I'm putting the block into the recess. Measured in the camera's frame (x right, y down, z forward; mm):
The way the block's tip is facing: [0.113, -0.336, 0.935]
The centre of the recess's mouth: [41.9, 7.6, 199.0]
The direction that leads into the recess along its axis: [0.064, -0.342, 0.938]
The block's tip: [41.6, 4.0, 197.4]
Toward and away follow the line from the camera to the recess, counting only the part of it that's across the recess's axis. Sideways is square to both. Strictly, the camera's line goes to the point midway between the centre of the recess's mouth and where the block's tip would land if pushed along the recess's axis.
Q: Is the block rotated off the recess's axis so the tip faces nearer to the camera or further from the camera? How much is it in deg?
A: further, 1°

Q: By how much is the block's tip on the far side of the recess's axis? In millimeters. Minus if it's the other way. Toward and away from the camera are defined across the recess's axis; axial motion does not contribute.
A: -3.8

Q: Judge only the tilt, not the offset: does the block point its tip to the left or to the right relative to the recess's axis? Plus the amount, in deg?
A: right, 2°
